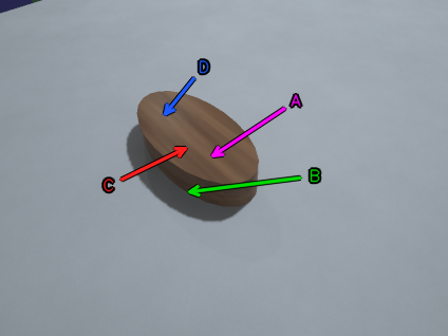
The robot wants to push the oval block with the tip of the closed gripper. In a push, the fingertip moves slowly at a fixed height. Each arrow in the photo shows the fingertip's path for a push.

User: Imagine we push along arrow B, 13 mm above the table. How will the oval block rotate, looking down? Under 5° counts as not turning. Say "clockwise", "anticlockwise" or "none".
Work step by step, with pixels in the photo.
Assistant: The push goes from [299, 177] to [189, 191].
In the photo, it goes mostly left.
The center of mass is at [193, 141]. Projected to the push's height, it's at [192, 136].
The push's line passes below the center of mass.
Pushing left, below the center of mass, turns it clockwise.
Answer: clockwise
